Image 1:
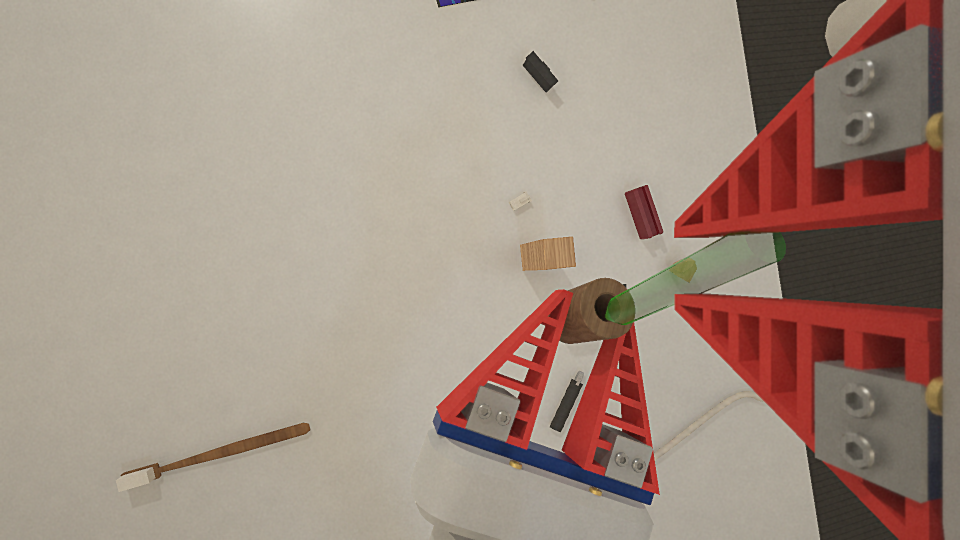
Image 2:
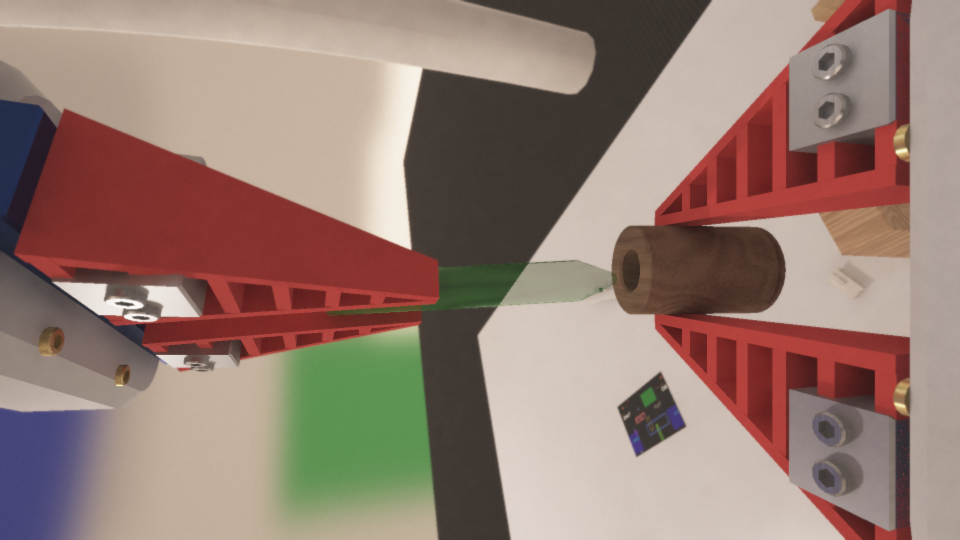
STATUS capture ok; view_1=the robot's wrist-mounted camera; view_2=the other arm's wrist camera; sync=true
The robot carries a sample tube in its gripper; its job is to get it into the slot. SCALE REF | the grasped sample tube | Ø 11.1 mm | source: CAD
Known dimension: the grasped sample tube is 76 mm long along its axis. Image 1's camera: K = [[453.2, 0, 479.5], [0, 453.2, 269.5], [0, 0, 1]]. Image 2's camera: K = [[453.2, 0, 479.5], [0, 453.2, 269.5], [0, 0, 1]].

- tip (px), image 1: (608, 316)
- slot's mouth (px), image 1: (608, 307)
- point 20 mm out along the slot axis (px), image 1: (636, 300)
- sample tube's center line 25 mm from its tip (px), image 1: (644, 299)
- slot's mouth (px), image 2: (629, 269)
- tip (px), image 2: (615, 278)
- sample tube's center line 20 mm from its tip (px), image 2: (540, 282)
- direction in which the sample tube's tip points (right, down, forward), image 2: [1.00, -0.06, 0.01]
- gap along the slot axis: 7 mm
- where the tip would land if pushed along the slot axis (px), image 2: (638, 278)
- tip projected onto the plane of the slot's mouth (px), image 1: (600, 318)
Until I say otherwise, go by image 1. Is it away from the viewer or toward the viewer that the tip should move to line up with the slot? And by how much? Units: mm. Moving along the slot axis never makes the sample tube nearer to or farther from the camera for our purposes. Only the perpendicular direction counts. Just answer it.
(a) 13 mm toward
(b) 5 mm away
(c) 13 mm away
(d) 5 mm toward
b
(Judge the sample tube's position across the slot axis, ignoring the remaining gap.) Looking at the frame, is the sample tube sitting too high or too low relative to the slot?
Too low
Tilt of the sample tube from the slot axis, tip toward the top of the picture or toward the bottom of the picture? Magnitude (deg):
7 deg down
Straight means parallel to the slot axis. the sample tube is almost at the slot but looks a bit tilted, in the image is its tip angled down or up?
its tip is angled down.
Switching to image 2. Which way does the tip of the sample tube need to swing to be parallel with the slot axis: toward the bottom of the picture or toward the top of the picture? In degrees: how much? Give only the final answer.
3 deg down
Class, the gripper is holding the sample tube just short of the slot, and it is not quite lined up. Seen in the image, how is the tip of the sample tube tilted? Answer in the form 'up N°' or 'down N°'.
up 3°
